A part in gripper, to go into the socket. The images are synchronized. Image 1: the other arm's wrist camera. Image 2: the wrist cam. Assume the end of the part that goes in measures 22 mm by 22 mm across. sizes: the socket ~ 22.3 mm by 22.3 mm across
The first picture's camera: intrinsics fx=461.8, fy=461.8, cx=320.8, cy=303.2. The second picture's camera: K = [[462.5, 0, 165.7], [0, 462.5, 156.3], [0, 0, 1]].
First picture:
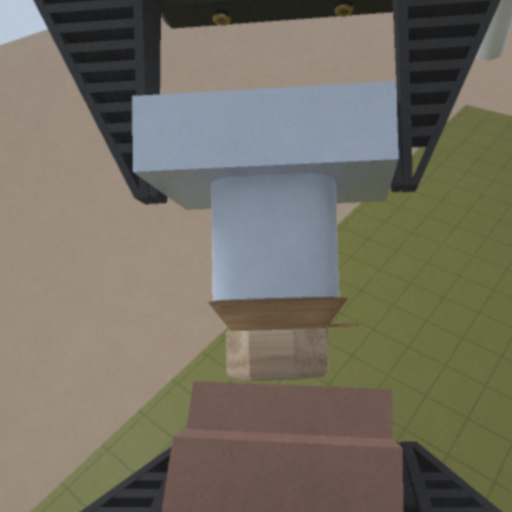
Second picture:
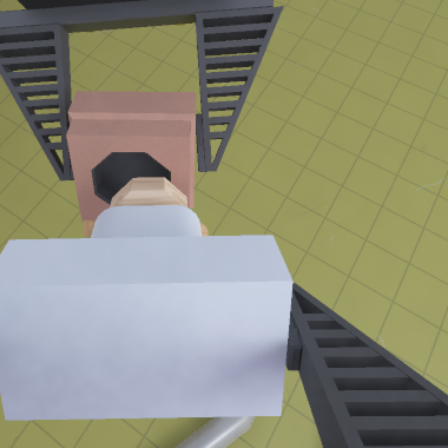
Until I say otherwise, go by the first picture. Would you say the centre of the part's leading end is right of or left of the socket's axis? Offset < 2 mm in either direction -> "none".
left
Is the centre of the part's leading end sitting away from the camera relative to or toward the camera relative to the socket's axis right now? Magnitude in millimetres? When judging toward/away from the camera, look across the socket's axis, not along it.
away, 6 mm
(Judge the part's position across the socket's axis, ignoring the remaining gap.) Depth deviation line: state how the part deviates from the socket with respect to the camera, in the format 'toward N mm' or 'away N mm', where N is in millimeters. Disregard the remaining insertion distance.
away 6 mm
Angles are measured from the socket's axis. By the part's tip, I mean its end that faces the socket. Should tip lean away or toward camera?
toward
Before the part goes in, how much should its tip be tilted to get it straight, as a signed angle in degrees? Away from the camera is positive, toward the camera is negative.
-17°
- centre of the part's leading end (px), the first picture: (279, 375)
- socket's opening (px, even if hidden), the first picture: (301, 399)
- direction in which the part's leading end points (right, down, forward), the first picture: [0.03, 1.00, -0.05]
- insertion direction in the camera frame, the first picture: [-0.05, 0.94, -0.34]
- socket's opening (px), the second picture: (131, 183)
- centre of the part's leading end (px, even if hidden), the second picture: (150, 209)
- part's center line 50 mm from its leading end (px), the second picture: (142, 323)
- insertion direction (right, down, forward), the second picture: [0.05, -0.61, 0.79]
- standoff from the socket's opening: 6 mm
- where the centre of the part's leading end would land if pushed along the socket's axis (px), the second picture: (151, 196)
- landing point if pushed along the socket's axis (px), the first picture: (277, 402)
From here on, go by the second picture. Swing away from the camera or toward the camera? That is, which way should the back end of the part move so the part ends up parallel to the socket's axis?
away
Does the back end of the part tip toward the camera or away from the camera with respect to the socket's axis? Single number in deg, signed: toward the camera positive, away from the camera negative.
18
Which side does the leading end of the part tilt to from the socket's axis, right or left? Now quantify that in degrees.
left, 1°
